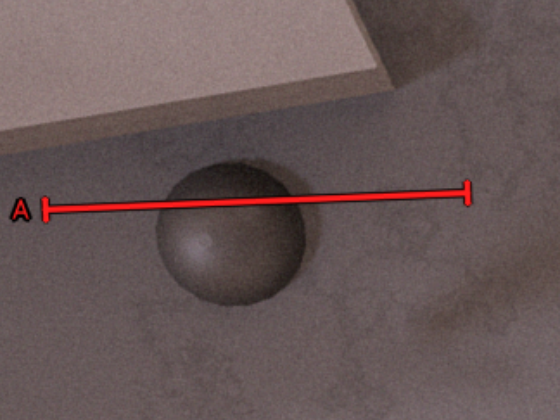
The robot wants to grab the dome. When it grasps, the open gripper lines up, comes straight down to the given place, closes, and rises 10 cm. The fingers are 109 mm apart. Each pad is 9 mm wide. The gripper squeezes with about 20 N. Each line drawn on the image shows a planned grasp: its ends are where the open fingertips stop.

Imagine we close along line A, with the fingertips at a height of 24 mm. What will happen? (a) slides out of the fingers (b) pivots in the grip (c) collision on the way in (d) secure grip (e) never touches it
e
